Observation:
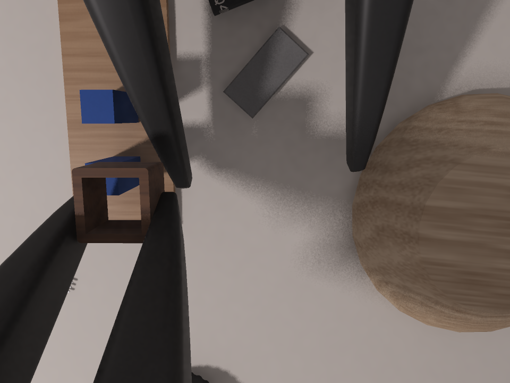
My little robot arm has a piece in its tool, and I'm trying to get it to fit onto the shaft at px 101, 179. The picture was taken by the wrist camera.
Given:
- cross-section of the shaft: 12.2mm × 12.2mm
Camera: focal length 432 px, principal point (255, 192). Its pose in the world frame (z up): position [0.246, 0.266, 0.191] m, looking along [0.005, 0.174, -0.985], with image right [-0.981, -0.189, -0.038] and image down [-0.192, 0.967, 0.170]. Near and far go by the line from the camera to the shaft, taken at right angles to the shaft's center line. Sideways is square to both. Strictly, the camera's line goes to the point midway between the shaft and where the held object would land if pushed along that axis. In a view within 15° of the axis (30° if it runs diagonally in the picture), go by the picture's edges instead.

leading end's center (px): (131, 195)
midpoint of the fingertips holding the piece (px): (130, 202)
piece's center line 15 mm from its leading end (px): (117, 203)
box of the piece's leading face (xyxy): [96, 161, 166, 228]
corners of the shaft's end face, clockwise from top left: (84, 163), (116, 163), (118, 195), (87, 195)
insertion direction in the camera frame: [0.04, -0.17, 0.98]
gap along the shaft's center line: 6.2 mm
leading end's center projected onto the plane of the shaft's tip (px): (137, 192)
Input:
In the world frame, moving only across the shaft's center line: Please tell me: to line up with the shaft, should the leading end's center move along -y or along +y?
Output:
-y
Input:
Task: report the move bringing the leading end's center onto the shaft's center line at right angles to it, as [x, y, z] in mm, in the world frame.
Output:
[13.8, -2.3, 0.0]
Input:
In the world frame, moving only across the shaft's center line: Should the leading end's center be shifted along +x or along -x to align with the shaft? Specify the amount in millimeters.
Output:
+x, 13.8 mm
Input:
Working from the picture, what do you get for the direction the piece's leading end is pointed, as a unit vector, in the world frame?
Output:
[0.00, 0.00, -1.00]
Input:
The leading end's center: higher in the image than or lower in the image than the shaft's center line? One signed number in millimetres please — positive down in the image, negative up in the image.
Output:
9.7
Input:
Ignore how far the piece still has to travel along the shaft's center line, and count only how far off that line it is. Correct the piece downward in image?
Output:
No
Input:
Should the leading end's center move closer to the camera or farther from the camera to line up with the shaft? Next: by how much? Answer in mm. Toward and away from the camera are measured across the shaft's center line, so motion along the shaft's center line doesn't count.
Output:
farther, 10.0 mm
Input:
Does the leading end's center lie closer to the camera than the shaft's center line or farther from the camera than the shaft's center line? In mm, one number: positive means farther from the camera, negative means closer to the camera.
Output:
-10.0
